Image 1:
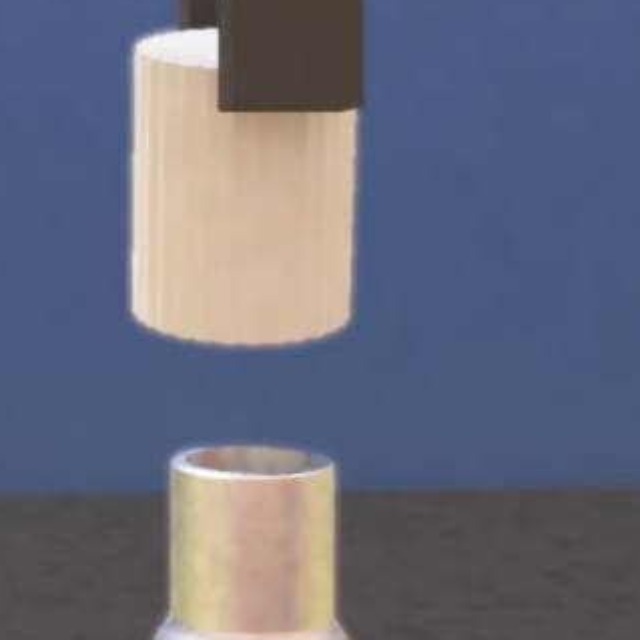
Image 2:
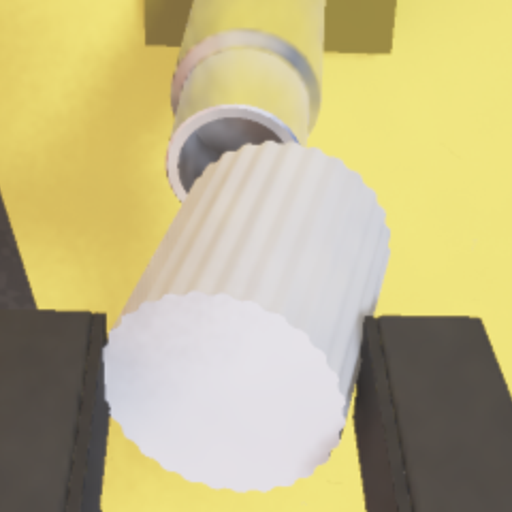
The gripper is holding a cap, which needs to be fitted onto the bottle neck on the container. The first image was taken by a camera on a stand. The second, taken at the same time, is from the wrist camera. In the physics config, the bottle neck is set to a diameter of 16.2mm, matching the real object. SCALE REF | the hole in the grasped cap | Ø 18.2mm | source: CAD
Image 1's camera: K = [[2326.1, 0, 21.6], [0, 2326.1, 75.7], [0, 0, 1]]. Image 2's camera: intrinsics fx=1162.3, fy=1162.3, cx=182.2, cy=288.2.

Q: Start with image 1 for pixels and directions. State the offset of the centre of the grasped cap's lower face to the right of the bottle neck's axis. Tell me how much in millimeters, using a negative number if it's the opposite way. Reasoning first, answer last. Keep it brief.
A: Leading end at x=240, y=311, bottle neck at x=252, y=459
Gap along the axis ≈ 13.9 mm
Pushed straight on, it lands at x=240, y=447
Its miss has a component of 11.8 px left
Scale that way ≈ 10.04 px/mm
Offset = 11.8 / 10.04 = 1.2 mm
So: -1.2

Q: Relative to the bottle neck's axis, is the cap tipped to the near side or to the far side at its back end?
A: Near side

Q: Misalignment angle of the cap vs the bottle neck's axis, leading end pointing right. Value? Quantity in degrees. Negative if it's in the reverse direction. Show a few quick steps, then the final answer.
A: Leading end at x=240, y=311
20 mm back along its center line: x=244, y=118
If it were straight, that would be at x=240, y=114
The difference has a component of 3.6 px right
At about 10.02 px/mm, that's 3.6 / 10.02 = 0.4 mm
Its back end leans asin(0.4 / 20) = 1° that way, so its leading end points left
So: -1

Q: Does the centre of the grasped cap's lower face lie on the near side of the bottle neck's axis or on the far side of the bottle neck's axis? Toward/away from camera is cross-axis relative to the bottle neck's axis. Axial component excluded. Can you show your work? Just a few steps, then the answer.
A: Image 1: leading end at x=240, y=311, bottle neck at x=252, y=459
Image 2: leading end at x=285, y=235, bottle neck at x=234, y=169
Let g be the gap along the axis, d the offset away from image 1's camera, and s the offset to the right in image 1
s ≈ -1.2 mm
In image 1 it looks 14.8 mm out along the axis: 0.98 g + 0.19 d = 14.8
In image 2 it looks 6.3 mm across the axis (right is positive): 1.0 d - 0.03 s = 6.3
Solving: g = 13.9 mm, d = 6.3 mm
So: Far side
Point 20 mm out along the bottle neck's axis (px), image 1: x=252, y=257
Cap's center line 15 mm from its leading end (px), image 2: x=251, y=317
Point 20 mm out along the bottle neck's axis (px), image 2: x=219, y=266
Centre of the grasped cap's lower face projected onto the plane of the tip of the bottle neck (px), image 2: x=290, y=169
